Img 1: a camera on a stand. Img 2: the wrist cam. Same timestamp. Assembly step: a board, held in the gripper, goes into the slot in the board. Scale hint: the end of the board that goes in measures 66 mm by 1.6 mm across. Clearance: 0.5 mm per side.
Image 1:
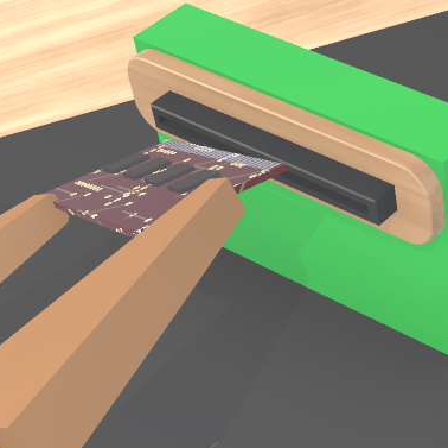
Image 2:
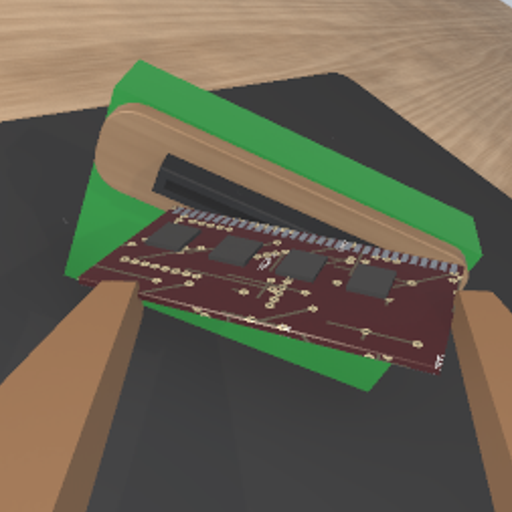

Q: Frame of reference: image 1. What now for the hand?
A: Swing the board's back end 12° down in the image and 11° towards the camera, pivoting on its leading end. Turn it 23° clockwise, as seen from its back end. Shift the board 0.7 cm down in the image and 0.6 cm away from the camera. Then guide it straight in.
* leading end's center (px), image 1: [223, 153]
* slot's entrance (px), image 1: [259, 163]
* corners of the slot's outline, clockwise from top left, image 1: [158, 115], [366, 205], [368, 215], [160, 124]
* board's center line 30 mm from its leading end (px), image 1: [105, 206]
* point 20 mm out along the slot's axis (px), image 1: [199, 208]
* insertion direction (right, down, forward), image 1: [0.59, -0.58, 0.56]
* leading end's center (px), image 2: [310, 236]
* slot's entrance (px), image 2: [298, 241]
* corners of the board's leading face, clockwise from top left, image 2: [179, 206], [458, 264], [457, 271], [179, 212]
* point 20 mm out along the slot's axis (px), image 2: [290, 295]
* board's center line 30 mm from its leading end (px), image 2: [257, 307]
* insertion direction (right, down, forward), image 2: [0.08, -0.62, 0.78]
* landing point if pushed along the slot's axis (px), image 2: [314, 213]
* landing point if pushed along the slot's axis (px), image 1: [252, 132]
